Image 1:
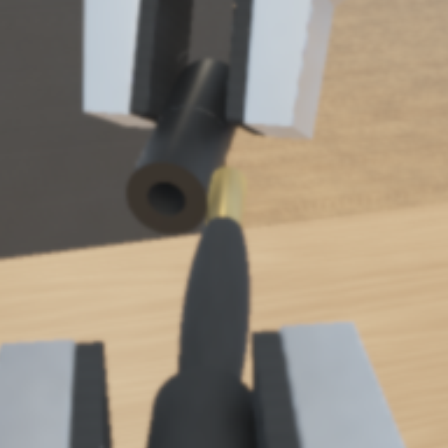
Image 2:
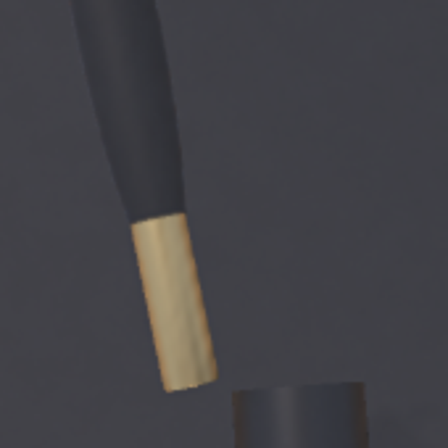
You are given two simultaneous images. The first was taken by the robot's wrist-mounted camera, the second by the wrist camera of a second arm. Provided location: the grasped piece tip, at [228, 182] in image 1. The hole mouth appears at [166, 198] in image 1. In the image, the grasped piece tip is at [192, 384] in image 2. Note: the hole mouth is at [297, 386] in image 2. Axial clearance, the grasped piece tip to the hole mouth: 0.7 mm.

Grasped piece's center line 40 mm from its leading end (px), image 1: [209, 384]
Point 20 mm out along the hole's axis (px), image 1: [123, 300]
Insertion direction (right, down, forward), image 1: [0.23, -0.35, 0.91]
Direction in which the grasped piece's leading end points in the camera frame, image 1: [0.09, -0.25, 0.96]
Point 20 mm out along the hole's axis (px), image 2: [280, 134]
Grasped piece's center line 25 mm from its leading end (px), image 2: [125, 64]
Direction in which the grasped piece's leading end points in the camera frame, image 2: [0.22, 0.97, -0.14]
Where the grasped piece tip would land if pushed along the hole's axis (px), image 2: [192, 393]
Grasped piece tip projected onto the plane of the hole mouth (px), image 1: [229, 179]
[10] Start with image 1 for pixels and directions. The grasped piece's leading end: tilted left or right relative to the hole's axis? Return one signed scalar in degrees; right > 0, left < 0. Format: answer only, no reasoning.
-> -5.8
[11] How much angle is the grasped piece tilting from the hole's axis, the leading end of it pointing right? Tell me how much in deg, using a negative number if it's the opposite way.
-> -5.8
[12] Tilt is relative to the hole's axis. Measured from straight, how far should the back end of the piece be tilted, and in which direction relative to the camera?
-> 8.4°, away from the camera
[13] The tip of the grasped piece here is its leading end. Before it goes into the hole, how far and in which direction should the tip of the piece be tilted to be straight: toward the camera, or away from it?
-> 8.4° toward the camera
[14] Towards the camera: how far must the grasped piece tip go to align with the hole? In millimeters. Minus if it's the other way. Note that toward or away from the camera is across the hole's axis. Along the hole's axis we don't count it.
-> -6.1
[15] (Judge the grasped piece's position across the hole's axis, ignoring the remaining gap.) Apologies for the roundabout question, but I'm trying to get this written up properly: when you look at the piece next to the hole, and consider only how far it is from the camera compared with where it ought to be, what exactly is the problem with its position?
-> It's too close to the camera
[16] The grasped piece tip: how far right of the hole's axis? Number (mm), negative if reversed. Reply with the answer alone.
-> 6.2
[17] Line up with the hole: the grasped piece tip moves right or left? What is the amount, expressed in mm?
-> Left, 6.2 mm
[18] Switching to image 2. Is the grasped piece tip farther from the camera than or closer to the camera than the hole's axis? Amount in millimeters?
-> Closer, 3.3 mm
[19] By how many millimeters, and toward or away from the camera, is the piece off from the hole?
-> 3.3 mm toward the camera.
